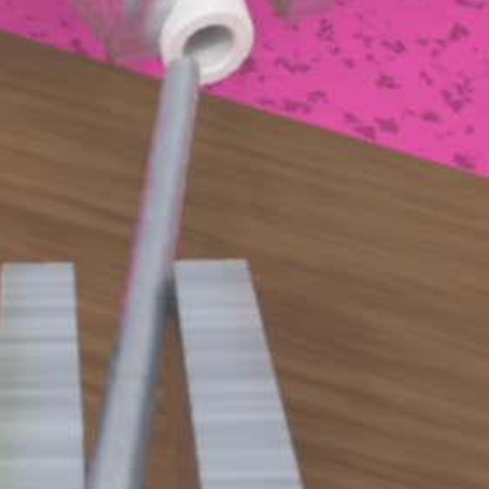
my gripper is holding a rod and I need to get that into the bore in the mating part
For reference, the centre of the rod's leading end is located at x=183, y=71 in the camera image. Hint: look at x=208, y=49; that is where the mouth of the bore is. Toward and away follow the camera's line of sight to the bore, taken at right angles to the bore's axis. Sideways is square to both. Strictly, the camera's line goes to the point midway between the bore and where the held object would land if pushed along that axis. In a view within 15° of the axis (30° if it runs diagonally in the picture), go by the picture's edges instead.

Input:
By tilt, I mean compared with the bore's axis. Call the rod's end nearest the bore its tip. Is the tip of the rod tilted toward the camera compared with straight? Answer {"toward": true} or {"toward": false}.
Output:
{"toward": false}

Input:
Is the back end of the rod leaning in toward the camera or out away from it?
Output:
toward

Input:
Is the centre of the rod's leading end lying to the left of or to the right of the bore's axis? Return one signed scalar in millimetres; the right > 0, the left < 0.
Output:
-3.3
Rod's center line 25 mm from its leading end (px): x=159, y=211
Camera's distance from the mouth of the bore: 10.6 cm
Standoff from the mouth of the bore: 3.3 mm
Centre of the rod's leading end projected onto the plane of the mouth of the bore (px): x=178, y=52
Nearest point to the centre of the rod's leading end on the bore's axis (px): x=214, y=68
